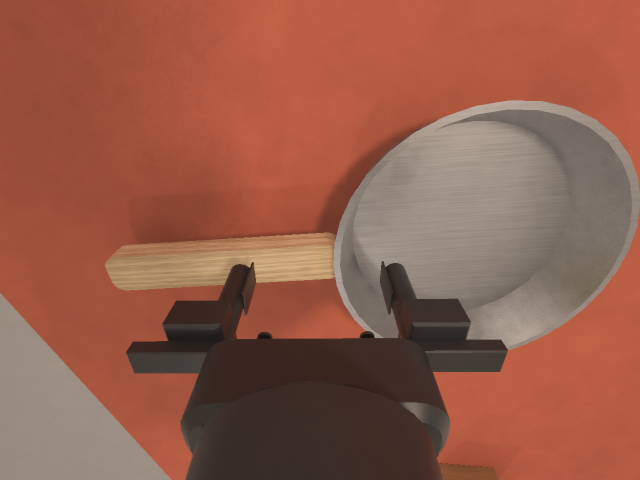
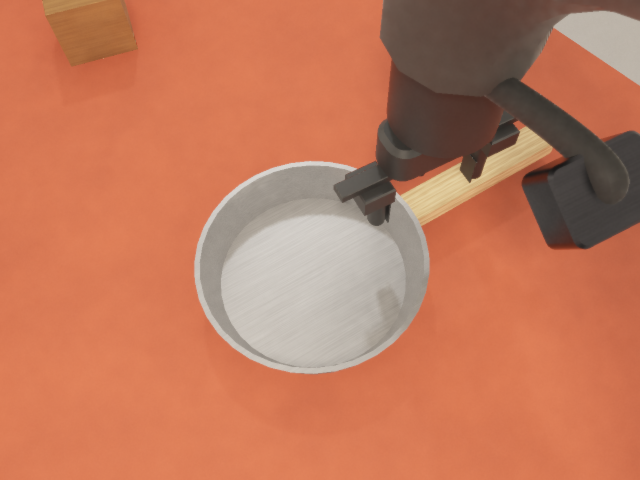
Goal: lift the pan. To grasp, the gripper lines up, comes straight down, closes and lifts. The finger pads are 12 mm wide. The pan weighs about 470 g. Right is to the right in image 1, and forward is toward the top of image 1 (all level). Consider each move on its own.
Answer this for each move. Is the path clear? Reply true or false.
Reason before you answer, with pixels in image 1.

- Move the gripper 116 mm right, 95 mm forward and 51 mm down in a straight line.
Path of the gripper's tip: (317, 272) to (554, 52)
Height above the table: 46 mm to -5 mm
After 64 mm, a finger hits the pan at (351, 201).
Answer: false

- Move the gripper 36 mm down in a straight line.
Path of the gripper's tip: (317, 272) to (318, 237)
Height above the table: 46 mm to 10 mm
After 17 mm, a finger hits the pan at (258, 248).
Answer: false

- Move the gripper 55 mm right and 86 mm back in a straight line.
Path of the gripper's tip: (317, 272) to (406, 387)
Height above the table: 46 mm to 46 mm
Nothing is in the way.
Answer: true

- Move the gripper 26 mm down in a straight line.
Path of the gripper's tip: (317, 272) to (318, 245)
Height above the table: 46 mm to 20 mm
After 17 mm, a finger hits the pan at (258, 248).
Answer: false
